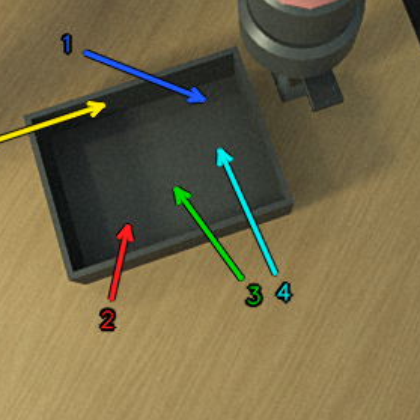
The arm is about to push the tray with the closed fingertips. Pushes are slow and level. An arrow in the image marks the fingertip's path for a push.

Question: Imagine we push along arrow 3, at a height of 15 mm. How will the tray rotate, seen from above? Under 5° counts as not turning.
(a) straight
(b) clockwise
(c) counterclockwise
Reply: a
